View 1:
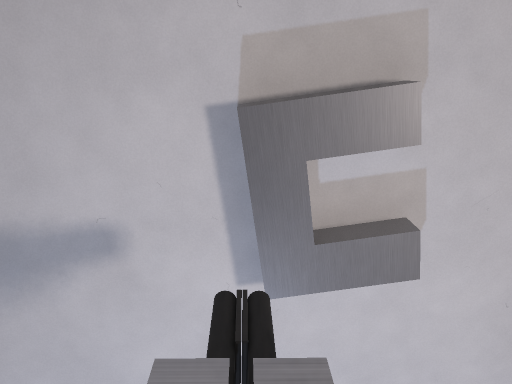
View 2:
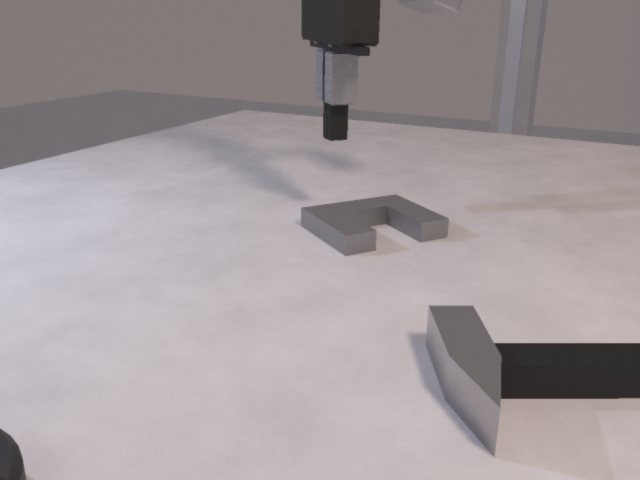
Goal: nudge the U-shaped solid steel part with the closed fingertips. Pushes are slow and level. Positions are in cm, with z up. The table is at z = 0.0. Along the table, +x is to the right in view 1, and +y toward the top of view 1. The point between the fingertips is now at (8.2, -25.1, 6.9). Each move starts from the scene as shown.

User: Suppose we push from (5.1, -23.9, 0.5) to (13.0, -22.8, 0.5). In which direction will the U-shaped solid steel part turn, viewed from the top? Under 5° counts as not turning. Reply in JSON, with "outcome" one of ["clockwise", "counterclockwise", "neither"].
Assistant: {"outcome": "clockwise"}

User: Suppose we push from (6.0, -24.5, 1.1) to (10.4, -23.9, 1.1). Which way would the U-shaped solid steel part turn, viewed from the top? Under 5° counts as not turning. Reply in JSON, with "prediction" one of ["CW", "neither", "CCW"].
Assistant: {"prediction": "neither"}

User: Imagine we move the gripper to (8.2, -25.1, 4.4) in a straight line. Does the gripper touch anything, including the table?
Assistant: No
